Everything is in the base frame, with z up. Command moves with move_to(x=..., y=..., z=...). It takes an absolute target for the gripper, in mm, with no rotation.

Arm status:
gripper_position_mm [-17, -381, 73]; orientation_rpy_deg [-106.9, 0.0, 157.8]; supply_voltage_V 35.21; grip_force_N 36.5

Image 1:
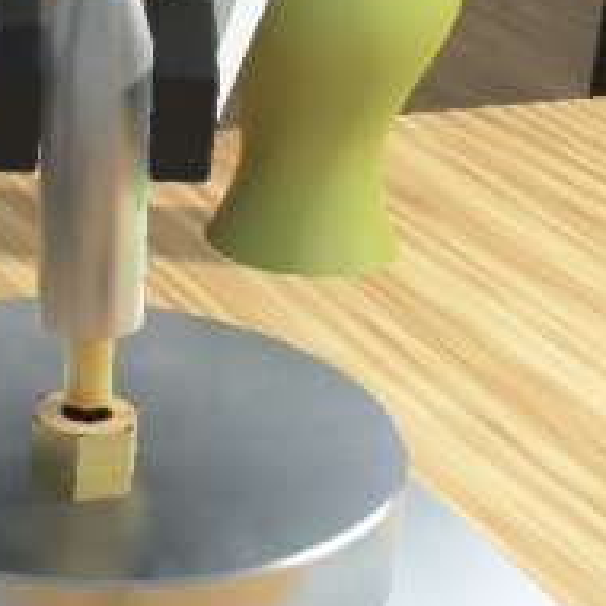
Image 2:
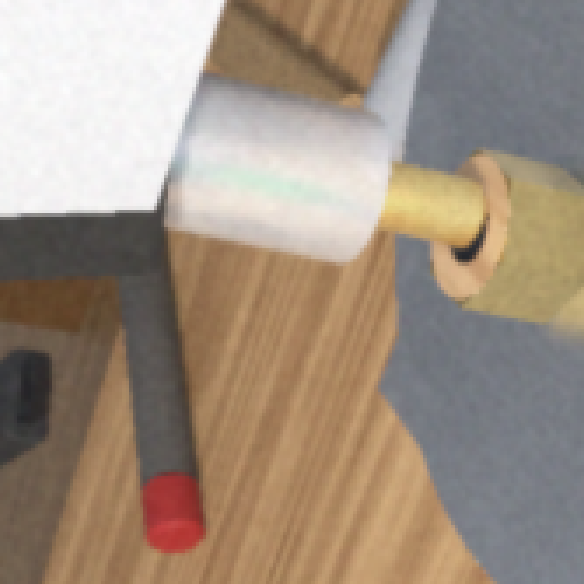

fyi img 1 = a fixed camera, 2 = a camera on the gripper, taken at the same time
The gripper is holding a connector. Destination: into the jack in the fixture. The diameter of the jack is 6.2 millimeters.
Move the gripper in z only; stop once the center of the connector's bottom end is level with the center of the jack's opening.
move_to(x=-17, y=-381, z=73)

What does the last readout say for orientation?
[-106.9, 0.0, 157.8]
